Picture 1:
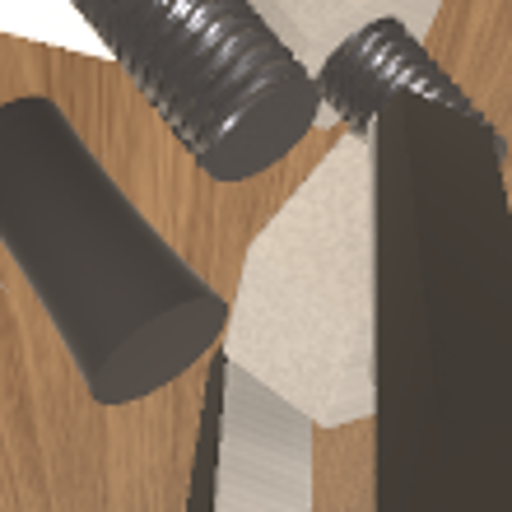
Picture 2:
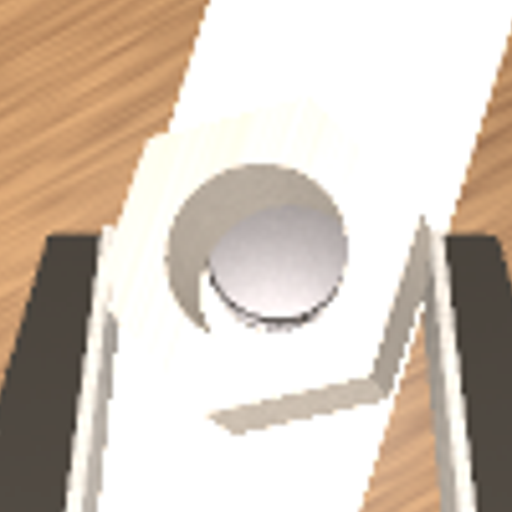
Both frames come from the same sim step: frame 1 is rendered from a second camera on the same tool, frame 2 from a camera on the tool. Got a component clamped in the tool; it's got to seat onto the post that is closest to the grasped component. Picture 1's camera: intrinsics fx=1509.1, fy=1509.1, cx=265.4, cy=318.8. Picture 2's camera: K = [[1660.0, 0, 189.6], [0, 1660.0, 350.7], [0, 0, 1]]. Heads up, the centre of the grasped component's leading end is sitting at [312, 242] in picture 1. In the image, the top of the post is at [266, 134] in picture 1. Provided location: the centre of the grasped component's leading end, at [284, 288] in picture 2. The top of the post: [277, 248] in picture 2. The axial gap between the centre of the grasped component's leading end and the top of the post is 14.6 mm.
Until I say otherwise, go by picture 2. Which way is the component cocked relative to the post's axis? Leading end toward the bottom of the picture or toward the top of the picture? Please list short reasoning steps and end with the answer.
Leading end at [284, 288]
10 mm back along its center line: [263, 262]
If it were straight, that would be at [285, 282]
The difference has a component of 19.9 px toward the top of the picture
At about 11.29 px/mm, that's 19.9 / 11.29 = 1.8 mm
Its rear end leans asin(1.8 / 10) = 10° that way, so its leading end points toward the bottom of the picture
Answer: down
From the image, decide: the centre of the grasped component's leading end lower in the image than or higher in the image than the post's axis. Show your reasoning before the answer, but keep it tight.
Leading end at [284, 288], post at [277, 248]
Gap along the axis ≈ 14.6 mm
Pushed straight on, it lands at [283, 295]
Its miss has a component of 47.6 px toward the bottom of the picture
Scale that way ≈ 9.68 px/mm
Offset = 47.6 / 9.68 = 4.9 mm
Answer: lower
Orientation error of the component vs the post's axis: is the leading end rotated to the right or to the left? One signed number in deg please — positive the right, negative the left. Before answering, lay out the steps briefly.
Leading end at [284, 288]
10 mm back along its center line: [263, 262]
If it were straight, that would be at [285, 282]
The difference has a component of 22.1 px to the left
At about 11.31 px/mm, that's 22.1 / 11.31 = 2.0 mm
Its rear end leans asin(2.0 / 10) = 12° that way, so its leading end points to the right
Answer: +12
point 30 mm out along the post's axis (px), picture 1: [435, 340]
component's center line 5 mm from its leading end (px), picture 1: [350, 269]
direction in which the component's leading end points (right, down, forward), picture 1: [-0.76, -0.55, 0.34]
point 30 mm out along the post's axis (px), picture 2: [279, 221]
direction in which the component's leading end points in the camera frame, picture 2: [0.24, 0.19, 0.95]
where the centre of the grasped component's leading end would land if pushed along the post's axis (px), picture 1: [232, 143]
